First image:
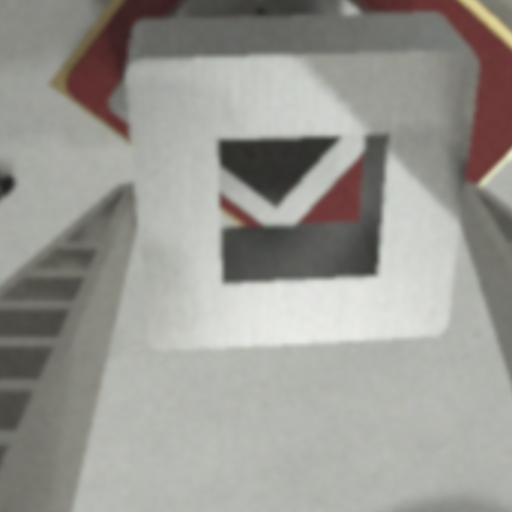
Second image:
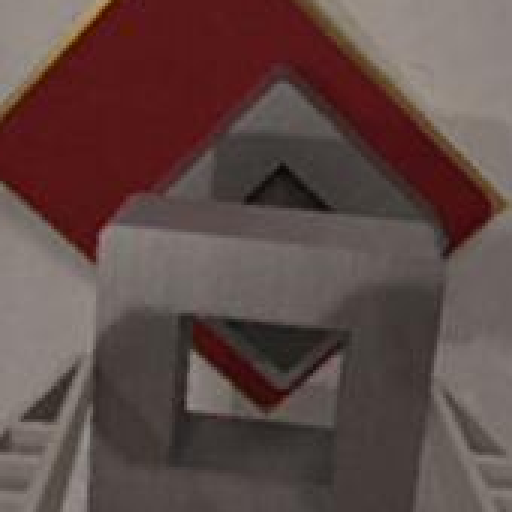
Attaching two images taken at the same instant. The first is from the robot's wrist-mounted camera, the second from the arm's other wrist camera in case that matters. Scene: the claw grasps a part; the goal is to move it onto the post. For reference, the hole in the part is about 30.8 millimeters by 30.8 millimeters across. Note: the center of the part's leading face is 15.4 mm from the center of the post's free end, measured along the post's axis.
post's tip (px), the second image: [284, 308]
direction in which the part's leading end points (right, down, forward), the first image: [-0.09, -0.49, 0.87]
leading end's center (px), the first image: [289, 159]
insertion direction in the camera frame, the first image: [-0.01, -0.43, 0.90]
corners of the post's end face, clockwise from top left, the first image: [263, 70], [343, 135], [276, 209], [196, 148]
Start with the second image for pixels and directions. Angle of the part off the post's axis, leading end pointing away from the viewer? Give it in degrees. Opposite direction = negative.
4
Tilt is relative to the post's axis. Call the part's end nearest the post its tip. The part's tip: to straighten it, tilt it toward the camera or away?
Toward, by 4°.
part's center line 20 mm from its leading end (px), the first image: [301, 206]
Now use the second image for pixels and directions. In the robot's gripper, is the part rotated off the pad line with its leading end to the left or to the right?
right
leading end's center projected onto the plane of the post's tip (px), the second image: [266, 316]
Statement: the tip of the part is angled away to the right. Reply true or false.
true
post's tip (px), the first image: [269, 142]
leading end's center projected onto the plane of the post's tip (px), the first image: [287, 133]
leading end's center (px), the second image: [265, 350]
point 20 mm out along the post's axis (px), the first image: [271, 178]
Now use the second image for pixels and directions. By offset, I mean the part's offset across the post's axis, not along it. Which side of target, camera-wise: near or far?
Far.
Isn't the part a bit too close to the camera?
No
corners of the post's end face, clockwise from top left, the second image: [209, 308], [285, 238], [360, 308], [284, 375]
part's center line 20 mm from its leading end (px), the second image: [258, 395]
